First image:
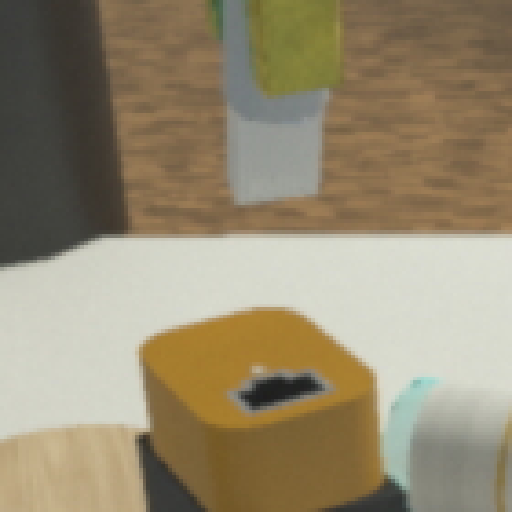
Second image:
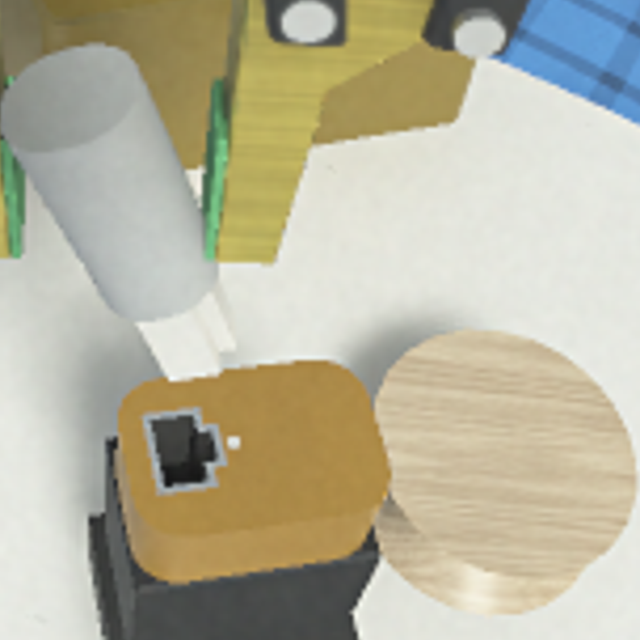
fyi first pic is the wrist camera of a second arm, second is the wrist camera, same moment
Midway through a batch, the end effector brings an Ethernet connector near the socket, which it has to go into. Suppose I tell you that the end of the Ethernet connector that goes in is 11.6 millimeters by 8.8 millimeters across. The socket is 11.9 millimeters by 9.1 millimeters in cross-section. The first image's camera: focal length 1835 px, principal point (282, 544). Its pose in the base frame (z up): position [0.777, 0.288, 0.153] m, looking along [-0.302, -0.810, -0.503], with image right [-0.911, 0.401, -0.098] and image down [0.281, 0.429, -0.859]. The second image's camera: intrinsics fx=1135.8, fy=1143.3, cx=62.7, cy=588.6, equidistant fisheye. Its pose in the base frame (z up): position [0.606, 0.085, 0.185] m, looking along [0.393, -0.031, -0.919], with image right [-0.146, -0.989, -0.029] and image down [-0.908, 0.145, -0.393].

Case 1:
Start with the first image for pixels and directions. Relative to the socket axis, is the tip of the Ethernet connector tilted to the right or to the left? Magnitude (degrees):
left, 7 deg
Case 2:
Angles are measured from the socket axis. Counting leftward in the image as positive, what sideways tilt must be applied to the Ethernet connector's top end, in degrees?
7°
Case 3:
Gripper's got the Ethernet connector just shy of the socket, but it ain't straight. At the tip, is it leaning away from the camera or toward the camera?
Away
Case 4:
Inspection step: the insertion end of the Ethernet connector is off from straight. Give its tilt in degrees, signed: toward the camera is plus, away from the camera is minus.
-18°
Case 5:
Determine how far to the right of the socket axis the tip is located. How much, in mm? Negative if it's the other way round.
2
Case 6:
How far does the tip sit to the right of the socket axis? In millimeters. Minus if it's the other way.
2
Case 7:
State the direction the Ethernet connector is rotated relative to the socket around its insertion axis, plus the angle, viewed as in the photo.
clockwise, 10°
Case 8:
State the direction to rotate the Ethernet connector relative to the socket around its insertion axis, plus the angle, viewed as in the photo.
counterclockwise, 10°
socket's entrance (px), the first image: (280, 392)
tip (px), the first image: (272, 186)
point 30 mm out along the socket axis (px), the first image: (259, 198)
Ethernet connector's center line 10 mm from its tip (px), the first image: (274, 126)
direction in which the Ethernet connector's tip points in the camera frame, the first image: [-0.03, 0.67, 0.74]
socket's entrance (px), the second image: (179, 450)
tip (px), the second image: (194, 339)
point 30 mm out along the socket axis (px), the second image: (193, 333)
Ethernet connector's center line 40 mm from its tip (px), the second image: (87, 134)
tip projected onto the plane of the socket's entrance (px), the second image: (179, 461)
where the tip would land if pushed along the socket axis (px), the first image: (293, 389)
